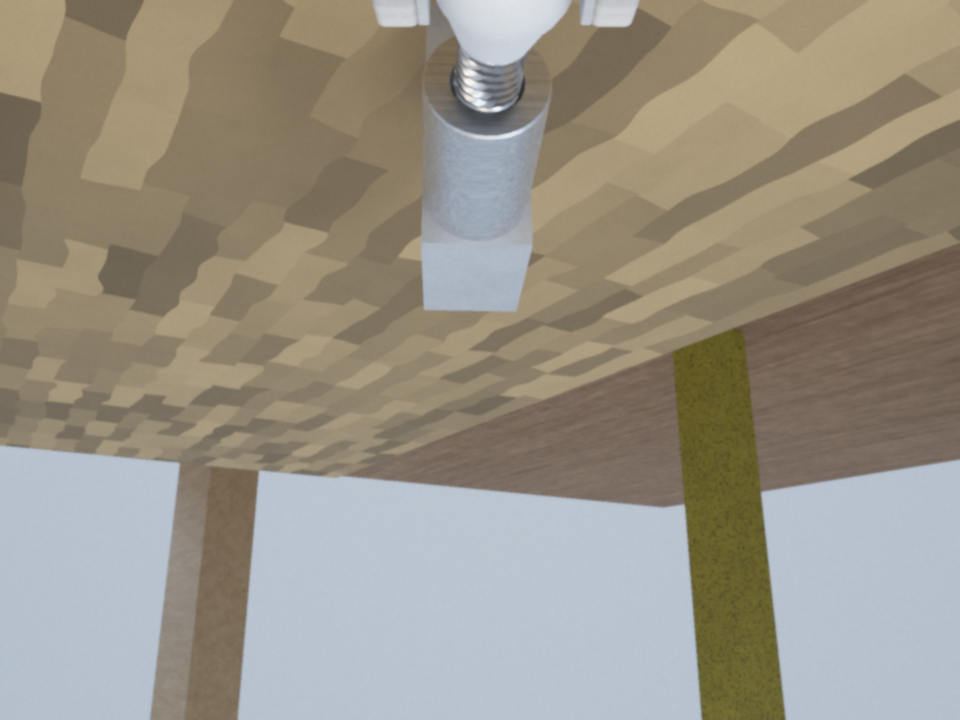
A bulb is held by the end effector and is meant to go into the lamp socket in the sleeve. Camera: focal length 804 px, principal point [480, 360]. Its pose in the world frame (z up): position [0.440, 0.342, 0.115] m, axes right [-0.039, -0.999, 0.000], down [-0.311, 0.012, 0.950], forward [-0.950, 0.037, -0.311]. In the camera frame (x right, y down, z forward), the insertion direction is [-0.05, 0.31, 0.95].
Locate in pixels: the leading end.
[486, 87]
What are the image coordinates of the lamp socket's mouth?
[487, 81]
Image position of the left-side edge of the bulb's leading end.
[454, 83]
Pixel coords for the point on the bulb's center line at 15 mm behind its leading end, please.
[496, 21]
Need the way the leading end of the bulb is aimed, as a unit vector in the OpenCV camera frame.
[-0.09, 0.39, 0.92]
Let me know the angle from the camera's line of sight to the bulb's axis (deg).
42°
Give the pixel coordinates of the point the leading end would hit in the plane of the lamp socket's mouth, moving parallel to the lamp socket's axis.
[486, 93]
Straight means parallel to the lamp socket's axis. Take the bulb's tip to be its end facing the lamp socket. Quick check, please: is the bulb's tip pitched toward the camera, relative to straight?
Yes
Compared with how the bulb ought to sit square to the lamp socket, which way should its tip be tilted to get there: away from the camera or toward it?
Away from the camera
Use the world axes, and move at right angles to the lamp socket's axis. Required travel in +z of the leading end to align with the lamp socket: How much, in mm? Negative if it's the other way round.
-2.5
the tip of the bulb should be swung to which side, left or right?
right
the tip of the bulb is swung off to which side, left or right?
left
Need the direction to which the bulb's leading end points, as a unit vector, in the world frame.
[-0.99, 0.13, 0.08]
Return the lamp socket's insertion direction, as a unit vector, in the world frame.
[-1.00, 0.09, 0.00]
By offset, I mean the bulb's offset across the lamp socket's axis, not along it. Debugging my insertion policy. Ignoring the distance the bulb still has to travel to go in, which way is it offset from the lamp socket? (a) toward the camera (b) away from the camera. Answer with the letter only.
a
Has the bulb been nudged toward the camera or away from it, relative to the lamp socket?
Toward it
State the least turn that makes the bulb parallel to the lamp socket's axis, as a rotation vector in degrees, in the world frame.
[0, -5, 2]
